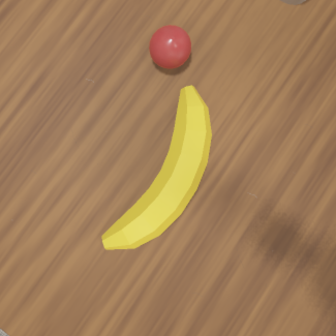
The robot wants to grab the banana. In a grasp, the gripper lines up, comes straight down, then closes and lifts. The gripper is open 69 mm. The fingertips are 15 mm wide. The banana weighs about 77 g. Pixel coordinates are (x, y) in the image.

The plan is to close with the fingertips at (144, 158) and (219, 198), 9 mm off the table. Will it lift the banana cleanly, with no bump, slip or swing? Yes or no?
Yes
